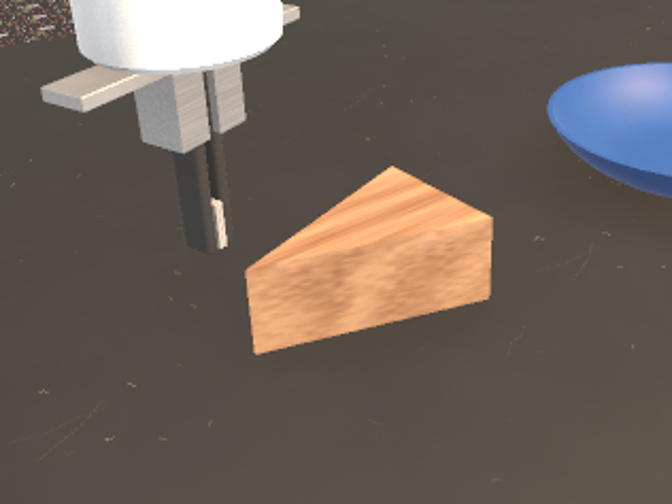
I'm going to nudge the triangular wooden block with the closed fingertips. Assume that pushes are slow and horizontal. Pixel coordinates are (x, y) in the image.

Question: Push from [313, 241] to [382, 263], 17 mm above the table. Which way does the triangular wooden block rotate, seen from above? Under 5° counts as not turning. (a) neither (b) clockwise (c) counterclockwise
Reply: a
